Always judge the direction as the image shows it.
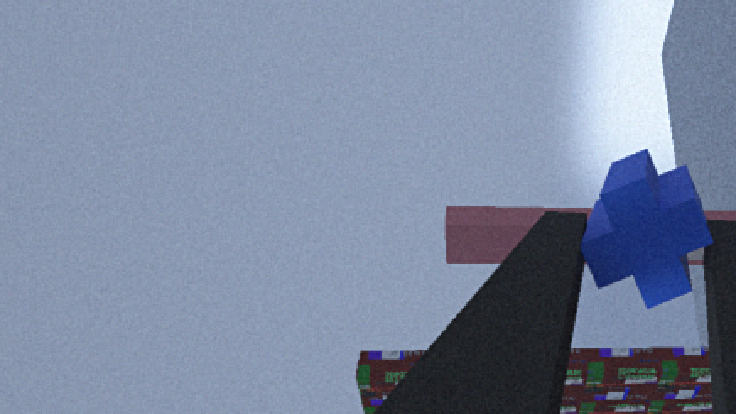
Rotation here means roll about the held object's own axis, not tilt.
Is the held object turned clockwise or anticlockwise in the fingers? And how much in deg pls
25° anticlockwise
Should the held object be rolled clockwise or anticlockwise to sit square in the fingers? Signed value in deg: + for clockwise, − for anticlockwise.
25
